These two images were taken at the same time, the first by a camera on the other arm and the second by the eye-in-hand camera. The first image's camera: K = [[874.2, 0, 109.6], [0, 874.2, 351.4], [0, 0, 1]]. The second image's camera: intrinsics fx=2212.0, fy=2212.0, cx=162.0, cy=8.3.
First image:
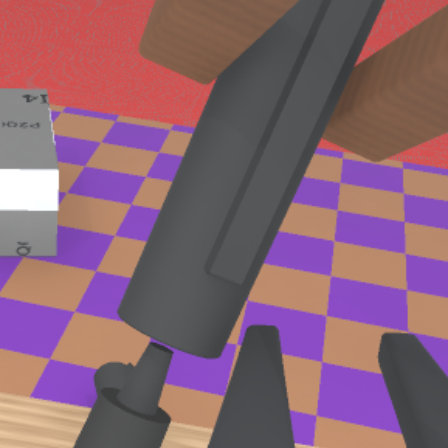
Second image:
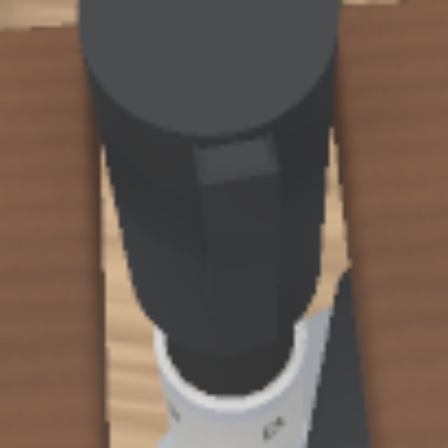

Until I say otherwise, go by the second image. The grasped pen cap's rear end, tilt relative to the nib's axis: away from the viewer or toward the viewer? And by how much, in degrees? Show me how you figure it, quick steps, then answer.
If it were straight, the grasped pen cap would be seen about 16° from end-on
It's seen about 16° from end-on
Its rear end leans 16 - 16 = 0°
Final answer: 0°
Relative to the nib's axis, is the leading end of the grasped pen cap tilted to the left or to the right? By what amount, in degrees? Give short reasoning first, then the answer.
Leading end at (224, 262)
50 mm back along its center line: (209, 29)
If it were straight, that would be at (207, 29)
The difference has a component of 1.7 px to the right
At about 16.68 px/mm, that's 1.7 / 16.68 = 0.1 mm
Its rear end leans asin(0.1 / 50) = 0° that way
Final answer: 0°
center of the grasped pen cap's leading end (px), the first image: (168, 334)
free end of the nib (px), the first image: (161, 347)
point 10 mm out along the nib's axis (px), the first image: (190, 281)
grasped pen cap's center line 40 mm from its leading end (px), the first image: (293, 52)
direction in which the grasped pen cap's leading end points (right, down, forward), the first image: [-0.39, 0.90, 0.22]
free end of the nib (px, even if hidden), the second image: (224, 264)
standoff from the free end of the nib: 2.1 mm
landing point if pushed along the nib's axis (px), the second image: (225, 269)
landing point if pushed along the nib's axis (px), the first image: (162, 348)
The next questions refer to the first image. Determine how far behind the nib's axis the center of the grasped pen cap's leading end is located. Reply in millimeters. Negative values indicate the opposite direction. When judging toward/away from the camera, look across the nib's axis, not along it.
-0.4
